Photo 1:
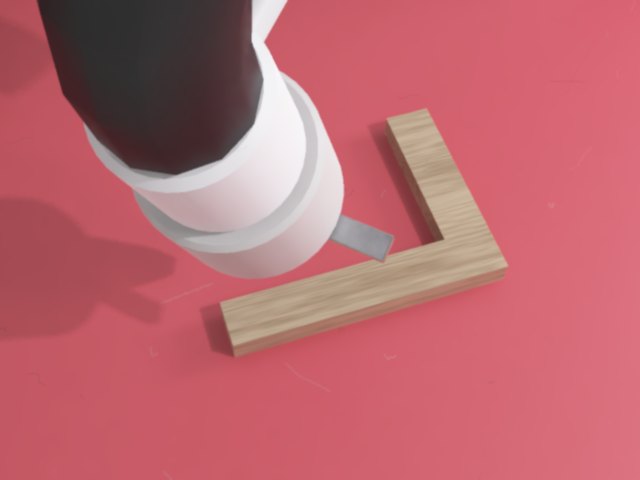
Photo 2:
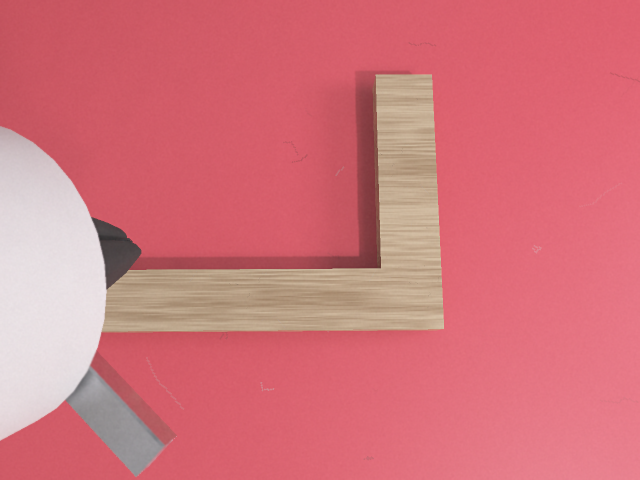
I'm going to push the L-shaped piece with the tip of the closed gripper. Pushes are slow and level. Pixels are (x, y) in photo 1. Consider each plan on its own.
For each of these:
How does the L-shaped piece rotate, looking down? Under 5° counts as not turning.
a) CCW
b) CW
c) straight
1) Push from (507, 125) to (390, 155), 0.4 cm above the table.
a
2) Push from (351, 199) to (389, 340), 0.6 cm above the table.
a
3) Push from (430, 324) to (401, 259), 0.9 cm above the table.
c
